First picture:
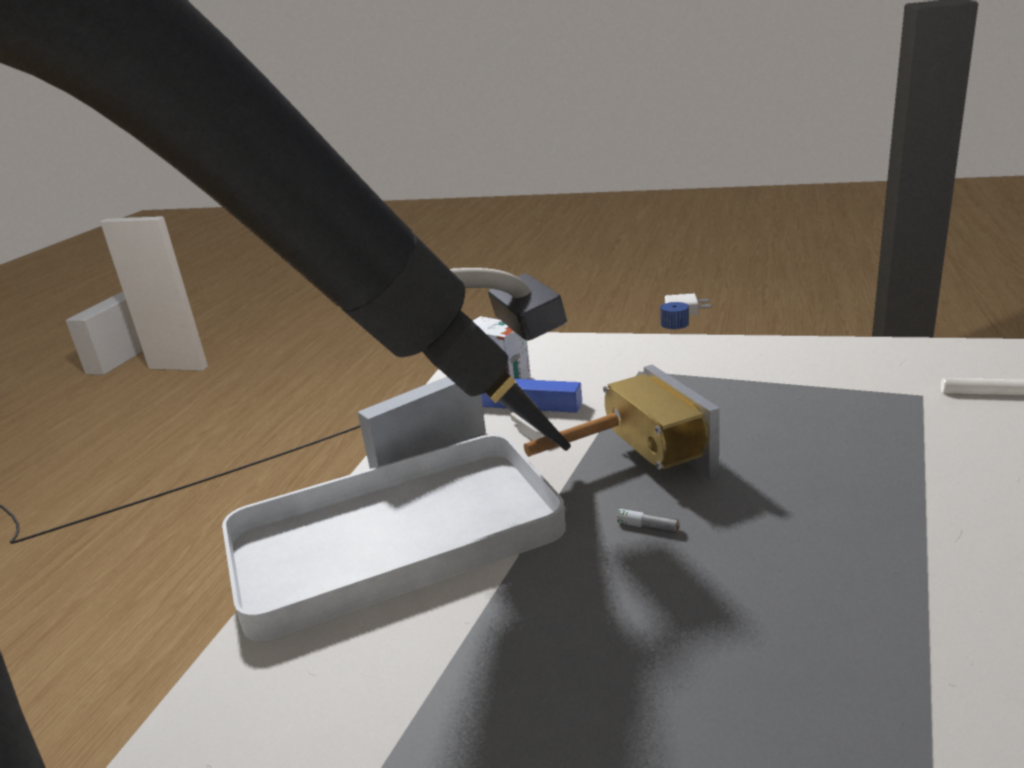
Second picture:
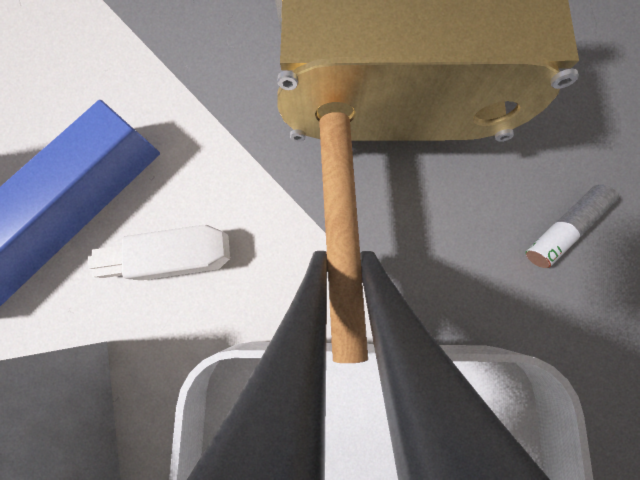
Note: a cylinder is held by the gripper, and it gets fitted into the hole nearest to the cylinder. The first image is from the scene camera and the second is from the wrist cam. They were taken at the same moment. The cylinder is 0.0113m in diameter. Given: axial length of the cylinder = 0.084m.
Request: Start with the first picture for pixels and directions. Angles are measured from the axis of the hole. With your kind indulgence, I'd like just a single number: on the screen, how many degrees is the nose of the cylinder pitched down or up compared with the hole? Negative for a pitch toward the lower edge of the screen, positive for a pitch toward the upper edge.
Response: +2°
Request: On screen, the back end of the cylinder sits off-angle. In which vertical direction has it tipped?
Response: Down
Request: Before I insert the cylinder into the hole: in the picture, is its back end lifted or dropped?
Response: Dropped
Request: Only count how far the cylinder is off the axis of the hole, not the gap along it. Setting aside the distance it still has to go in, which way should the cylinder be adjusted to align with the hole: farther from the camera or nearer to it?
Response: Nearer
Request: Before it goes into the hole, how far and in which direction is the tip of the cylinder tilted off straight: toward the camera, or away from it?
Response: 3° away from the camera
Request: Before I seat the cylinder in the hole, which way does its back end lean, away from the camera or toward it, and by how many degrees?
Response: Toward the camera, by 3 degrees.
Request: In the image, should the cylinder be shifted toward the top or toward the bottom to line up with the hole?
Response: Toward the top
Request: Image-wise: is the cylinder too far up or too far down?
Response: Too far down
